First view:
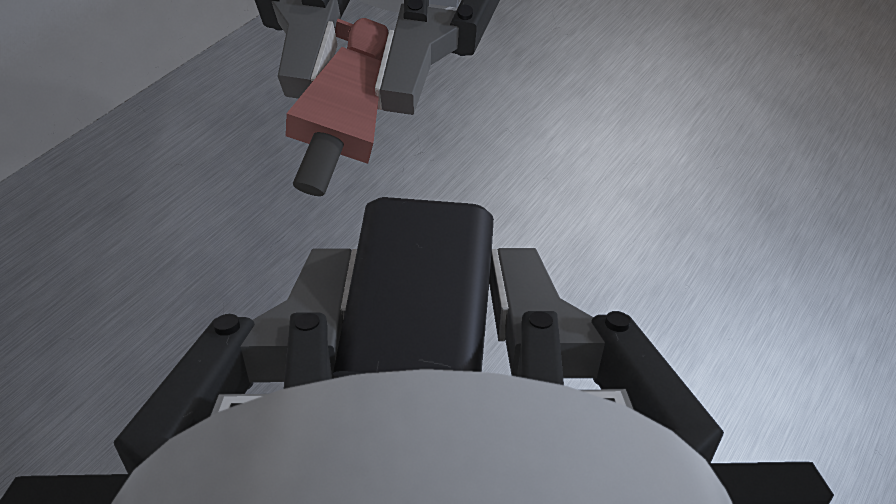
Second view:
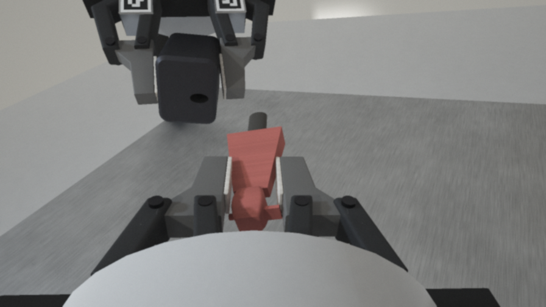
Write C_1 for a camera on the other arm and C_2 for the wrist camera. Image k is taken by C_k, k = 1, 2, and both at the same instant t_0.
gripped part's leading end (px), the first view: (308, 189)
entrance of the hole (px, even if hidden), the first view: (410, 235)
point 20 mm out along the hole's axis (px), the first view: (421, 165)
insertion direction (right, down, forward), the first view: [-0.11, 0.91, -0.41]
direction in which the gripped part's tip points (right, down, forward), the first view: [-0.20, 0.84, -0.51]
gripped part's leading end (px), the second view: (258, 116)
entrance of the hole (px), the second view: (199, 98)
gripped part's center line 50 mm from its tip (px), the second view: (251, 194)
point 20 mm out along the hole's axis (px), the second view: (194, 118)
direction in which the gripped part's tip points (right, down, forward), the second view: [0.02, -0.65, 0.76]
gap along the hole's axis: 11 mm
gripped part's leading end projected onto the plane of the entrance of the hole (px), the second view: (257, 105)
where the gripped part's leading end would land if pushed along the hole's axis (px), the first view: (298, 228)
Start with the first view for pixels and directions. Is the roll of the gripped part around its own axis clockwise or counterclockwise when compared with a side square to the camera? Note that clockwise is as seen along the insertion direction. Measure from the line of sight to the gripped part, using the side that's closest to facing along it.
clockwise
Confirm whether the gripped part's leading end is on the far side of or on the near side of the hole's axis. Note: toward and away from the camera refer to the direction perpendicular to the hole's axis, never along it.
far side
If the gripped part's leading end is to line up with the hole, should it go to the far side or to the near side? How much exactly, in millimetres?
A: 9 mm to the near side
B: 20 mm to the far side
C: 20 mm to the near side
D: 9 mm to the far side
A
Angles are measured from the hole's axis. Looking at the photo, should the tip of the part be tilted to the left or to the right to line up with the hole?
To the right.
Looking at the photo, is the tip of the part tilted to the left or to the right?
To the left.
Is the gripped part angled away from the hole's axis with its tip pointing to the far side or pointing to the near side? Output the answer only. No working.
near side
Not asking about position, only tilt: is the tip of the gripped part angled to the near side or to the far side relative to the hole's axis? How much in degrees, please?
near side, 5.3 deg
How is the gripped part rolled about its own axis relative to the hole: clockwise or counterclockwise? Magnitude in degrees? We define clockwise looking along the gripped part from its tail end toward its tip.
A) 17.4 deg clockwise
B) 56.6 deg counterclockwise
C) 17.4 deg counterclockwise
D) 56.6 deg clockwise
C
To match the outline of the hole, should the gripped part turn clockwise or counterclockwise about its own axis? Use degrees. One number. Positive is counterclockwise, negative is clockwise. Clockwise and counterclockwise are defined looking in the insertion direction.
-17.4
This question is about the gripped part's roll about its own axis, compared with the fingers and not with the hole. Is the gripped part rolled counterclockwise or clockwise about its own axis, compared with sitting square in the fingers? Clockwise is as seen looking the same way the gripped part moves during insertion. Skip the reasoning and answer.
counterclockwise
